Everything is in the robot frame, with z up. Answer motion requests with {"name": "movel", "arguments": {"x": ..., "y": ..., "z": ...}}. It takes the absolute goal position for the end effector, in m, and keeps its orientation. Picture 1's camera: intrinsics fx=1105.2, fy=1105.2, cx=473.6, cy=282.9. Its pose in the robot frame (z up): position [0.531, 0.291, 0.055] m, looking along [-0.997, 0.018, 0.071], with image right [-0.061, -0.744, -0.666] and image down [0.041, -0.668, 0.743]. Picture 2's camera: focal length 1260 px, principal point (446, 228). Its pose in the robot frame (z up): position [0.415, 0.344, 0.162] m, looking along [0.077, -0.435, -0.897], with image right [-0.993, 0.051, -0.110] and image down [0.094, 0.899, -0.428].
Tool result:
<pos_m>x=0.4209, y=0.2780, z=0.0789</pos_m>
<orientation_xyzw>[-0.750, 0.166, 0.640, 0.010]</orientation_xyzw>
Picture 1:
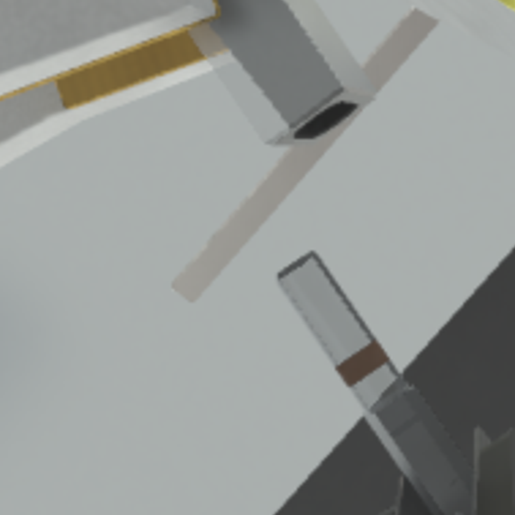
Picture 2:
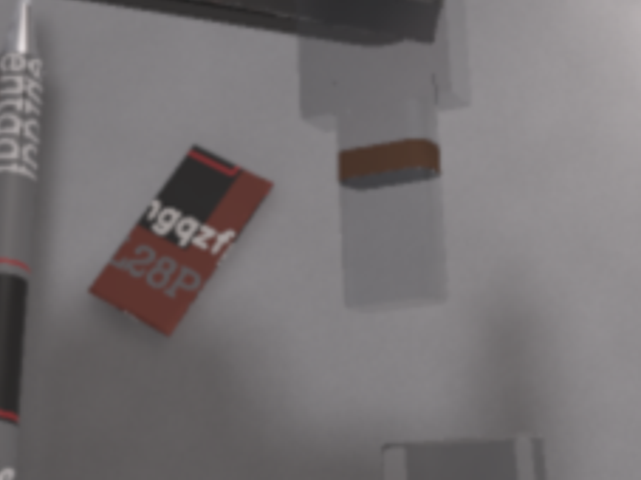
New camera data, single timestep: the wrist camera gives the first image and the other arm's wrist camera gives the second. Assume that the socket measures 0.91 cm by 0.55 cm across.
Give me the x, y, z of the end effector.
x=0.4209, y=0.2780, z=0.0789
